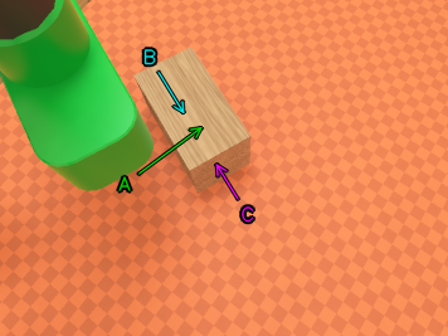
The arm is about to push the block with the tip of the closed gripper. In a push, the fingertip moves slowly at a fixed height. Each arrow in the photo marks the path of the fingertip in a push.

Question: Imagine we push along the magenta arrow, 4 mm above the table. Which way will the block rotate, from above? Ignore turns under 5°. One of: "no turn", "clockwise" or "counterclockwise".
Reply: no turn
